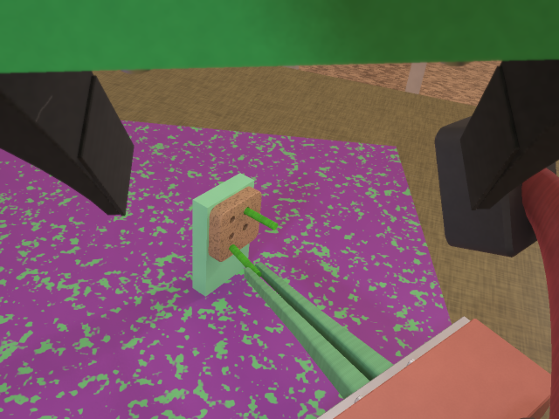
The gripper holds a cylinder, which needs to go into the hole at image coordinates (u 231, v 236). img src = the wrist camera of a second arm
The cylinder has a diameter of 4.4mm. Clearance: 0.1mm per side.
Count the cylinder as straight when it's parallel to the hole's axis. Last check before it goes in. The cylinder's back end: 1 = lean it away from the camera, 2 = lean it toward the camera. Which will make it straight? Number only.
1
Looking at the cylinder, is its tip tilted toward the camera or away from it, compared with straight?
away
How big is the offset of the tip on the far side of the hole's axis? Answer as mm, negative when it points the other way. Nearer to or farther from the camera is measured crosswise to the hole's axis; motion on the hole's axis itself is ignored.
+2.9
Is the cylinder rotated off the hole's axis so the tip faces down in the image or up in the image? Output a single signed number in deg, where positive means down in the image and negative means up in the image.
-11
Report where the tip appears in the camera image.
[232, 247]
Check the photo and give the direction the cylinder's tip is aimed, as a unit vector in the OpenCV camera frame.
[-0.56, -0.49, 0.67]
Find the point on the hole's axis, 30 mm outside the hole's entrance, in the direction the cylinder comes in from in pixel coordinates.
[271, 260]
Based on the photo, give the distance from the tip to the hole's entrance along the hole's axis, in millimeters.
2.3 mm
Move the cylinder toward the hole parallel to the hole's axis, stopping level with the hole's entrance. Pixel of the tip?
[229, 245]
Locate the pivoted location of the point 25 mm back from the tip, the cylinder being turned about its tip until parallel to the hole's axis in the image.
[265, 267]
